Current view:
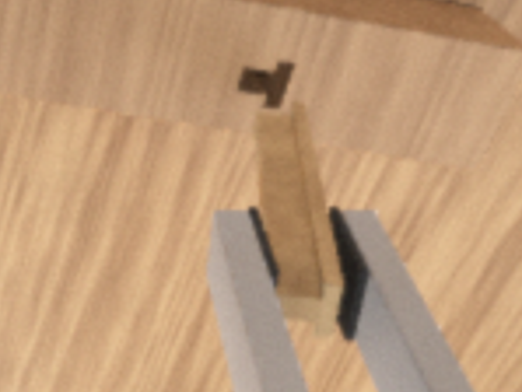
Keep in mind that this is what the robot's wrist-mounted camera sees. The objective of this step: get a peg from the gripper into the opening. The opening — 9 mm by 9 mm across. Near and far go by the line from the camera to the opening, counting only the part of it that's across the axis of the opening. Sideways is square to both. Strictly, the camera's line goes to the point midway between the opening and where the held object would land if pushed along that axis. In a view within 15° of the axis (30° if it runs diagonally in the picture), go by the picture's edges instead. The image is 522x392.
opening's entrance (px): (264, 83)
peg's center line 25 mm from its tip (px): (287, 188)
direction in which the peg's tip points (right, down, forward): [0.15, -0.53, 0.84]
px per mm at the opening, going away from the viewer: 4.9
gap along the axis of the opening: 11 mm
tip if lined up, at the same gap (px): (277, 107)
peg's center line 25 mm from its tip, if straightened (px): (316, 192)
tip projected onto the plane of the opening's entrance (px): (264, 97)
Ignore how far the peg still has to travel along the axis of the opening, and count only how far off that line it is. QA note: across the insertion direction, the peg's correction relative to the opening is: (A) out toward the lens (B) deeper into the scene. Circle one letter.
A
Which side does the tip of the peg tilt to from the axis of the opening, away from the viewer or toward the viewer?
away
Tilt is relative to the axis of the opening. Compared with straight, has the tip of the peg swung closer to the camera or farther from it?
farther
